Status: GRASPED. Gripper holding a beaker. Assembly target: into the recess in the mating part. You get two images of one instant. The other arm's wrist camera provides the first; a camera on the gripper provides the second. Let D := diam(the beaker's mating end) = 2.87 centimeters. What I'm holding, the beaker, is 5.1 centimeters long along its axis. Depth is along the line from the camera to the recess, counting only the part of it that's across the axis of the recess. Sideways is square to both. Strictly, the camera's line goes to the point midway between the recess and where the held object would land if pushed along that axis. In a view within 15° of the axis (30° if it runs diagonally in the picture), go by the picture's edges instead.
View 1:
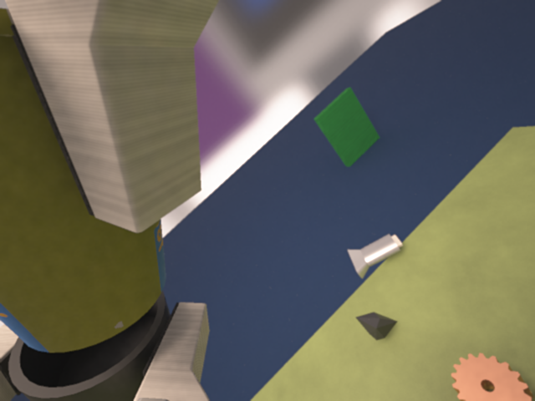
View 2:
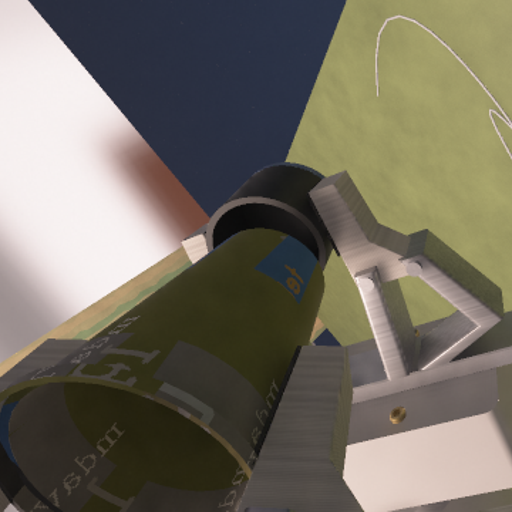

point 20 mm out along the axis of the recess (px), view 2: [233, 298]
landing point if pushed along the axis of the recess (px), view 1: [118, 326]
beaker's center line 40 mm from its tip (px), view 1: [24, 111]
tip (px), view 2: [269, 277]
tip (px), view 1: [100, 291]
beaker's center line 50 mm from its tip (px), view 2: [125, 481]
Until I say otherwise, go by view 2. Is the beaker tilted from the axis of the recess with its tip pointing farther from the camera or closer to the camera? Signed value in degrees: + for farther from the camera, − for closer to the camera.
1
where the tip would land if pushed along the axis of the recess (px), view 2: [288, 246]
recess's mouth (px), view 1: [96, 320]
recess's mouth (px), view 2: [265, 250]
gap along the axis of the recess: 13.8 mm
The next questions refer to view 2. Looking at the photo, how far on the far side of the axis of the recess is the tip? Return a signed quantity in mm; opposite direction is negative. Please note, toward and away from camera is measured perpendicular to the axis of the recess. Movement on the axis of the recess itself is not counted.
-5.1
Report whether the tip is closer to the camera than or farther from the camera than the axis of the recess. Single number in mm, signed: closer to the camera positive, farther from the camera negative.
5.1
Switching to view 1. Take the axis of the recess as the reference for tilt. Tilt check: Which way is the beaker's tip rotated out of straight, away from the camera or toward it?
The tip is rotated 3° toward the camera.
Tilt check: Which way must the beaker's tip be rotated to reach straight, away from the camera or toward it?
The tip must be rotated 3° away from the camera.
